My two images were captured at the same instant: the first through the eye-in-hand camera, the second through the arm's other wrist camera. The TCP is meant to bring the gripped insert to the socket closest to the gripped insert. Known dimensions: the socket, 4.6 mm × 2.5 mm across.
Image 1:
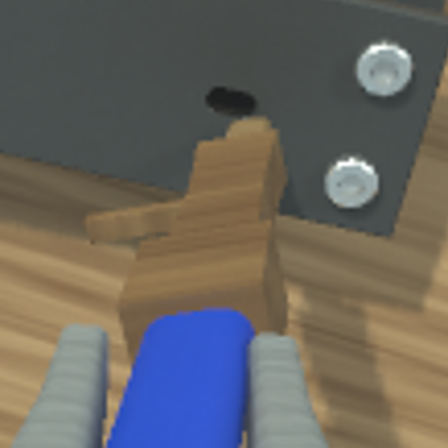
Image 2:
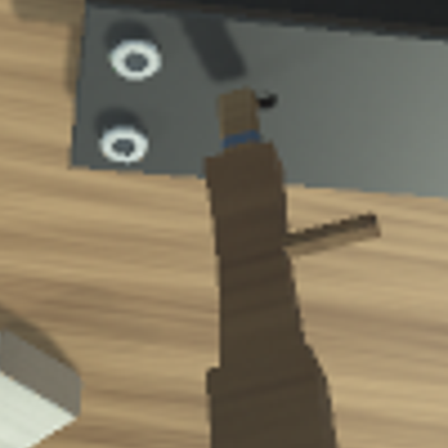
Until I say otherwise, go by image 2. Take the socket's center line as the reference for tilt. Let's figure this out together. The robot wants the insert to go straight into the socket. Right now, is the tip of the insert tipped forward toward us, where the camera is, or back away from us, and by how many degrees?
Forward toward us, 6 degrees.

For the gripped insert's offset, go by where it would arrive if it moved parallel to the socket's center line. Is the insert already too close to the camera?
Yes

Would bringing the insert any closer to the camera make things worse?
Yes

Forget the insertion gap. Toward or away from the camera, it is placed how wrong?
Too much toward the camera

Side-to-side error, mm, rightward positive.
-1.8 mm

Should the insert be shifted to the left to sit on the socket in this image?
No

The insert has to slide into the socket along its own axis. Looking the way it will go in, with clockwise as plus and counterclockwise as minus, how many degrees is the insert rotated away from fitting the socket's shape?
-25°

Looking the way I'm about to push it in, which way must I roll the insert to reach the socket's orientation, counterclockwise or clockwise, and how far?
Clockwise, 25°.

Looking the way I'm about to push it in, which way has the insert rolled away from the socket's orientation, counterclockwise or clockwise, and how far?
Counterclockwise, 25°.

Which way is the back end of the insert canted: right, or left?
It's canted right.

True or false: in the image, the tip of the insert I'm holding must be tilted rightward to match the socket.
True

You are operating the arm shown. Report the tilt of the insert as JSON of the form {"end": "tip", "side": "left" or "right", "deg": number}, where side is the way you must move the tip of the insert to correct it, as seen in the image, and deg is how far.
{"end": "tip", "side": "right", "deg": 3}
